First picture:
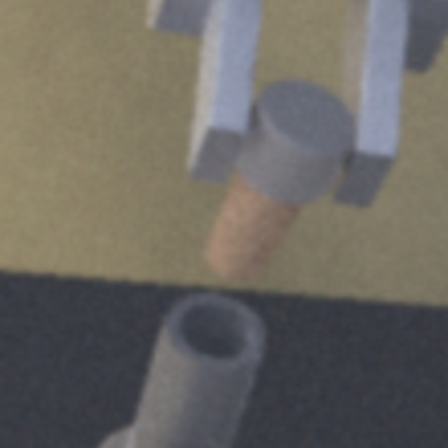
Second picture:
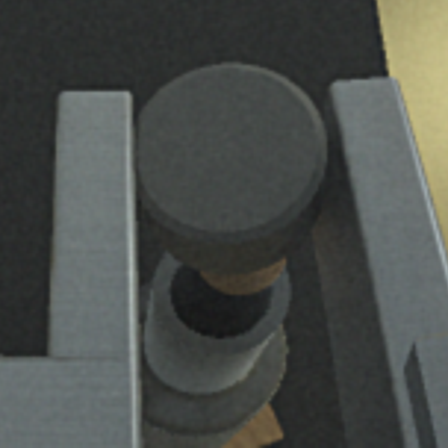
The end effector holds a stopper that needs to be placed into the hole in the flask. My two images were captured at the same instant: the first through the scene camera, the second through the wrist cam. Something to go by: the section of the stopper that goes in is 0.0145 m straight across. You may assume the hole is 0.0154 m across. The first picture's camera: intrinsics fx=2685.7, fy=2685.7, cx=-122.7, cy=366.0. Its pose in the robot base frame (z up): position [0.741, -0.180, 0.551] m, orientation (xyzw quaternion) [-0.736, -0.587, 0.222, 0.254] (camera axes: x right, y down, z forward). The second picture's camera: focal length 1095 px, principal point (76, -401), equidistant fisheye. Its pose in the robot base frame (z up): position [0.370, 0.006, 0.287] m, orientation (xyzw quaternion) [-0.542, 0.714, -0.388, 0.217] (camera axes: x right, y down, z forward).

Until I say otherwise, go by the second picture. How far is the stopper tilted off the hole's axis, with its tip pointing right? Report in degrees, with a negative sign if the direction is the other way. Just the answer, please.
8
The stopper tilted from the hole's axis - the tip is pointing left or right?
right
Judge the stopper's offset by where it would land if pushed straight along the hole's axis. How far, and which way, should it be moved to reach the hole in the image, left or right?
0.8 mm left
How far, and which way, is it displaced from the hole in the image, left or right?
0.8 mm right
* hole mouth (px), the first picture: (215, 330)
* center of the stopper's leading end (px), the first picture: (233, 258)
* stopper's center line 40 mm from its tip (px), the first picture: (306, 120)
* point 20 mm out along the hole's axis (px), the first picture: (235, 264)
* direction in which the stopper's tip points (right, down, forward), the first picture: [-0.25, 0.63, 0.74]
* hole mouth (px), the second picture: (221, 291)
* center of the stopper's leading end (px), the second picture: (241, 252)
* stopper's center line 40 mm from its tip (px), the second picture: (227, 153)
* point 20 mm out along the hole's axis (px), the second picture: (234, 257)
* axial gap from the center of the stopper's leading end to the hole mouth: 21.8 mm
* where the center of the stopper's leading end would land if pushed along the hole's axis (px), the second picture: (226, 289)
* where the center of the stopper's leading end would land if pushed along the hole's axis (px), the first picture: (211, 330)
